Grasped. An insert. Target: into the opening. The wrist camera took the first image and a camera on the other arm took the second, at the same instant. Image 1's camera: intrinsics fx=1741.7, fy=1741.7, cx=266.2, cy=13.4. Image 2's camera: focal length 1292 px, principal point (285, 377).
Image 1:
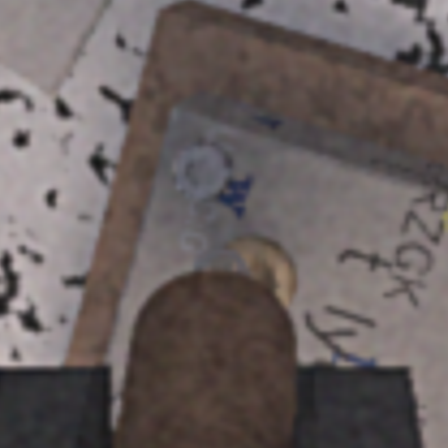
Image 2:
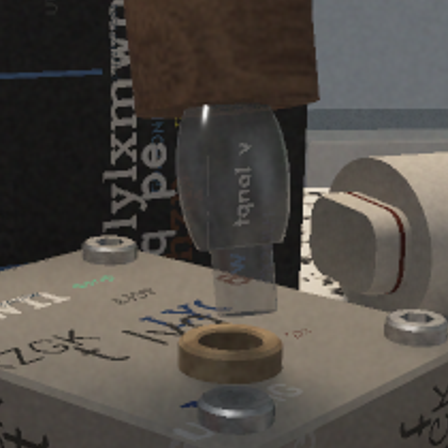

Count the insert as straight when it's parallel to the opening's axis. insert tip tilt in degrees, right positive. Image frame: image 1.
-12
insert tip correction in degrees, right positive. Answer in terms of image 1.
12
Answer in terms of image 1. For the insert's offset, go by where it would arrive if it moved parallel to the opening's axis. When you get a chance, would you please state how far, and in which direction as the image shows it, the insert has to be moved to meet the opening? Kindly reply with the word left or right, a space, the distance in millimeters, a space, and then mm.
right 2.6 mm
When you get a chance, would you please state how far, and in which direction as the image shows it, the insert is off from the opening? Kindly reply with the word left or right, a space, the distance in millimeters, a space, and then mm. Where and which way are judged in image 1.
left 2.6 mm
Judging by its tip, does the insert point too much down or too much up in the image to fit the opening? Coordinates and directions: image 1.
up
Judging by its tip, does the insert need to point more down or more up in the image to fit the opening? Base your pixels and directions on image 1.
down
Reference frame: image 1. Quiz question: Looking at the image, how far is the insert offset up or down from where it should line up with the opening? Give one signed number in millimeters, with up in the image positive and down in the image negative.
+2.5 mm
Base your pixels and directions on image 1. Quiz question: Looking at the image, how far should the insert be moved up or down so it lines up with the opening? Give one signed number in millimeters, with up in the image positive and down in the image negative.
-2.5 mm
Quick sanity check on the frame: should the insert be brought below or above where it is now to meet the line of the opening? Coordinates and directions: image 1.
Below
